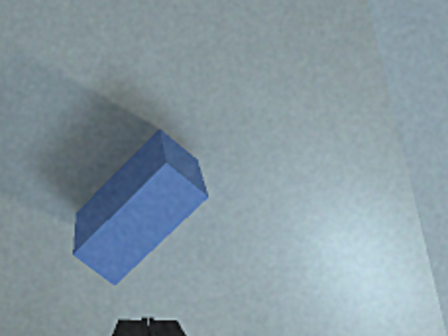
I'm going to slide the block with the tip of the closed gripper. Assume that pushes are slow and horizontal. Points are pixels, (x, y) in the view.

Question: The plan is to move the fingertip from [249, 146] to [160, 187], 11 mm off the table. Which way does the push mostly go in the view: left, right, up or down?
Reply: left

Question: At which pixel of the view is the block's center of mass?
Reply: [137, 205]

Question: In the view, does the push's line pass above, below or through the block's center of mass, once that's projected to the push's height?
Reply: Through it

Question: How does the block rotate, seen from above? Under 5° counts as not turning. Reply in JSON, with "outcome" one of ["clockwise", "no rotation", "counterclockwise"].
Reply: {"outcome": "no rotation"}
